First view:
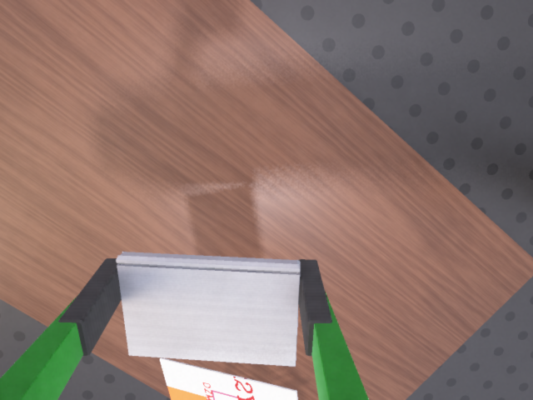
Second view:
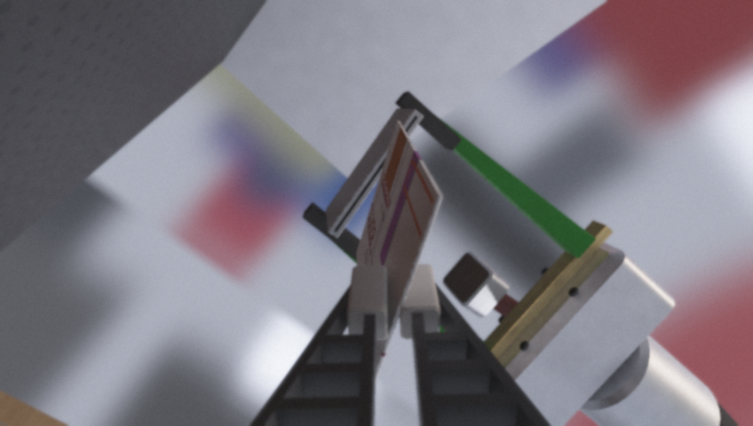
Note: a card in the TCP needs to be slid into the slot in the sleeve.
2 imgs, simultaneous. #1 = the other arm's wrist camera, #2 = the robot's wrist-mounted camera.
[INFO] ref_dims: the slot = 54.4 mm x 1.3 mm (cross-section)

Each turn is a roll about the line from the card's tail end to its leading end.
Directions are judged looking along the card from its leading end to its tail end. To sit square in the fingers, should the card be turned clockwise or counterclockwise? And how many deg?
Clockwise, 19 degrees
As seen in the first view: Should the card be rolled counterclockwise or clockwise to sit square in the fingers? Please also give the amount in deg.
Clockwise, 19 degrees
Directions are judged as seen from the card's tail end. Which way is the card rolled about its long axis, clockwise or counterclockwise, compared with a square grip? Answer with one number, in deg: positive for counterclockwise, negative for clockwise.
-19
